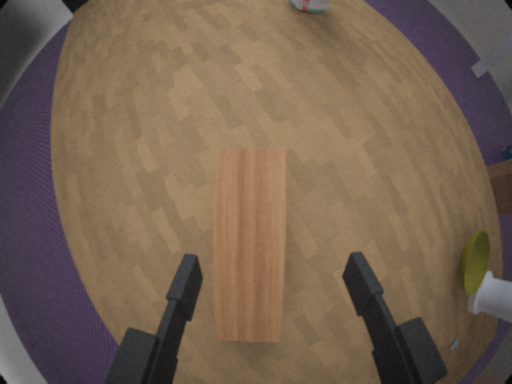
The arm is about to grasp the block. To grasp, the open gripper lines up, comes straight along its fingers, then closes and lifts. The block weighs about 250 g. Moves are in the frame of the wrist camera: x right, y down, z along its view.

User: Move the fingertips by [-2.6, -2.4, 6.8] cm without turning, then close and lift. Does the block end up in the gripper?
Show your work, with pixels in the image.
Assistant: Open fingertips: [193, 216] and [291, 217]
Their height above the table: 1.1 cm
Way in: clear.
The fingers overlap it by 4.2 cm from their tips.
Width at the pads: 5.7 cm
Once gripped, the pads press on it head-on.
Weight: about 250 g
Center of mass: [250, 249]
The pads can hold that.
Answer: Yes

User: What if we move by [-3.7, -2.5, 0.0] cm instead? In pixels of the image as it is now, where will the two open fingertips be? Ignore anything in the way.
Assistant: [148, 226] and [294, 231]

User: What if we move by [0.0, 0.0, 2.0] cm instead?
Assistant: [207, 257] and [334, 256]

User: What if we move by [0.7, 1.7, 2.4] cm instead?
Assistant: [219, 276] and [338, 273]

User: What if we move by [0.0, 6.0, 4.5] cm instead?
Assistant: [218, 307] and [318, 305]
